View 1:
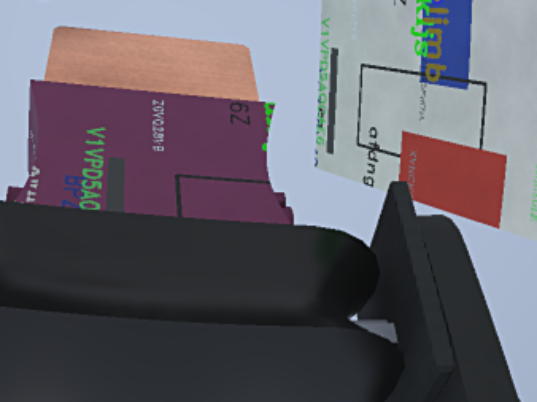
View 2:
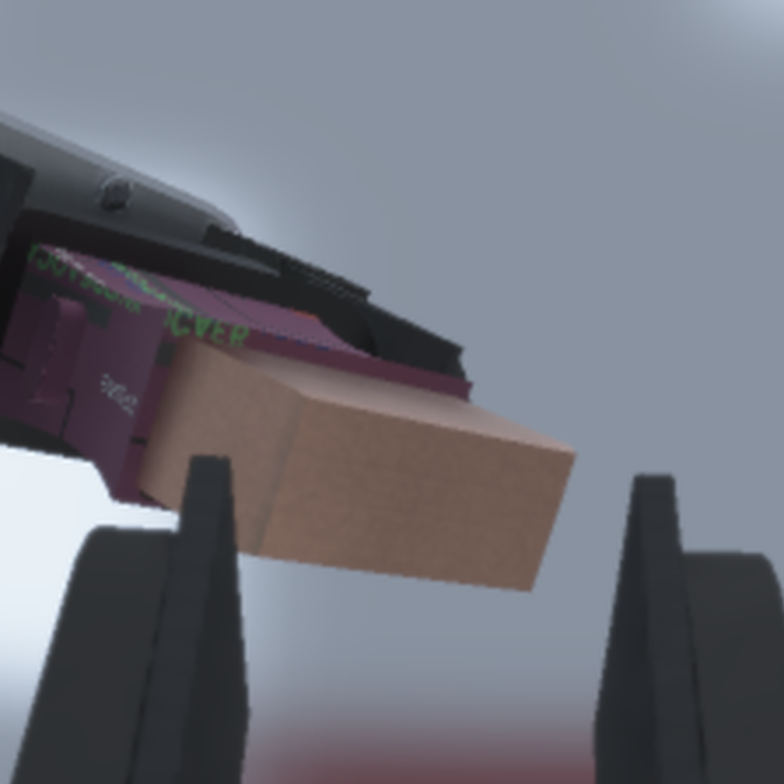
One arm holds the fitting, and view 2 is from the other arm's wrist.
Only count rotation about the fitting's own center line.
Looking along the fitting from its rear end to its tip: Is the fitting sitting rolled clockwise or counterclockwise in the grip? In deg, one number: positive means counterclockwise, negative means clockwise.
-6
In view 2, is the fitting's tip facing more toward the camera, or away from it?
Toward
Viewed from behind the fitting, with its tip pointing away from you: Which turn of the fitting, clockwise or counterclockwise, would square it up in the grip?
Counterclockwise
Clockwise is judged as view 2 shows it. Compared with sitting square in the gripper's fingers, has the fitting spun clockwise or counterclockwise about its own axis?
Counterclockwise
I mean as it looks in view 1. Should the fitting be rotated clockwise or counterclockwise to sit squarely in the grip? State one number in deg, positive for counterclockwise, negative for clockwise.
6
